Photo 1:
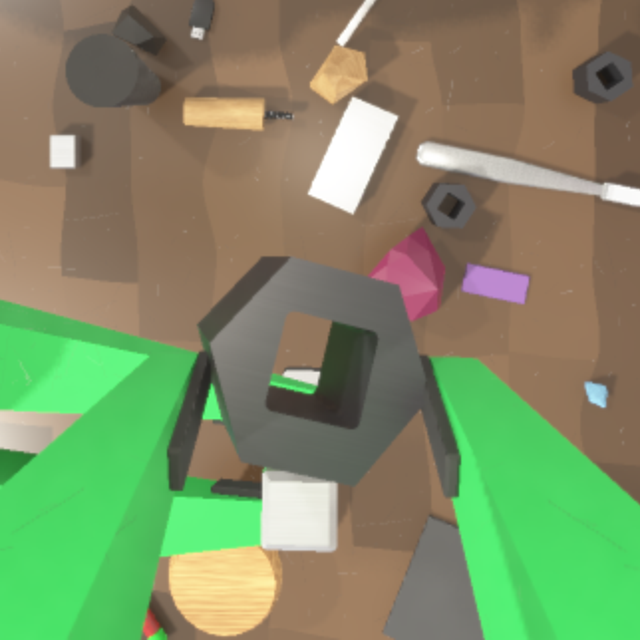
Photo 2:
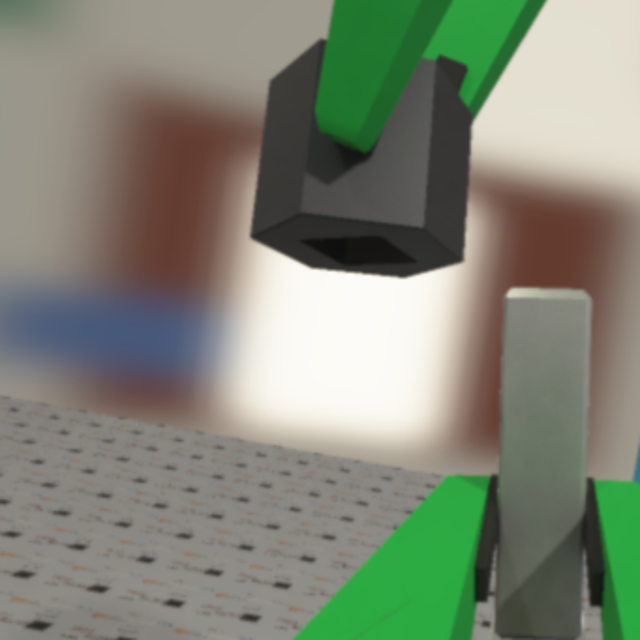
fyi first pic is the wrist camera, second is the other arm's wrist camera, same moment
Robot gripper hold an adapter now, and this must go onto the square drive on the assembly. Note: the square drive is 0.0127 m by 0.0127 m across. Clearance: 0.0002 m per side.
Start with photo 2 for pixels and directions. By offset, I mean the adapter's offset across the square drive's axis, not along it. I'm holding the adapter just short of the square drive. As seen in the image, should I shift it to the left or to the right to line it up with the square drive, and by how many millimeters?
To the right, 28.0 mm

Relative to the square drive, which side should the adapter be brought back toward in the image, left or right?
Right

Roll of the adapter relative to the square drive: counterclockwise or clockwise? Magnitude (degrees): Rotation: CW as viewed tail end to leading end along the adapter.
14° clockwise

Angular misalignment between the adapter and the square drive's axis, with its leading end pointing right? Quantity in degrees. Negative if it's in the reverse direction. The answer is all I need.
-2

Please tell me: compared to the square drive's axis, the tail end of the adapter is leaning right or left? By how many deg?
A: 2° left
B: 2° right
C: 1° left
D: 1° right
B

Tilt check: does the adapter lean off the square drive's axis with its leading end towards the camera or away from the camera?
towards

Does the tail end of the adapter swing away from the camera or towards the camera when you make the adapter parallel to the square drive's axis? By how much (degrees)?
13° towards
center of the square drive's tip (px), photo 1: x=299, y=513
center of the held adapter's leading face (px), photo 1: x=286, y=346
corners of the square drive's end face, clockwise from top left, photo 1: x=267, y=479, x=330, y=481, x=330, y=548, x=267, y=546
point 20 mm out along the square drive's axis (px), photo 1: x=296, y=564
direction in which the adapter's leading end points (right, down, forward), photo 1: [-0.18, 0.12, 0.98]
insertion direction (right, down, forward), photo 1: [0.05, 0.13, 0.99]
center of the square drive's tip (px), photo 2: x=547, y=289
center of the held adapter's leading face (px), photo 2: x=360, y=251
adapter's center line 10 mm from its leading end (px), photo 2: x=366, y=188
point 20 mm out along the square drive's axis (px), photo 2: x=552, y=156
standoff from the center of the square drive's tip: 4.8 mm
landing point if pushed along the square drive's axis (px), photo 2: x=360, y=284
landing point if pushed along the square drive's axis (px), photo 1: x=287, y=342

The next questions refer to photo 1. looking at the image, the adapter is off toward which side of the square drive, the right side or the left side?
the left side

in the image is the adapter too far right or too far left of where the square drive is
too far left
